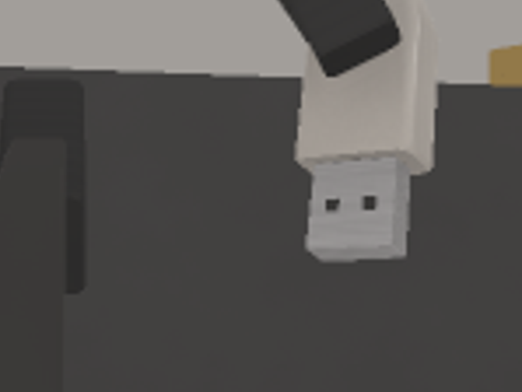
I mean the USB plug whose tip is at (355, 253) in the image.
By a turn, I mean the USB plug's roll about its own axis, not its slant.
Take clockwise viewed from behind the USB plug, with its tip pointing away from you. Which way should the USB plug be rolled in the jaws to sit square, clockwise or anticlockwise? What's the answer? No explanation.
Anticlockwise
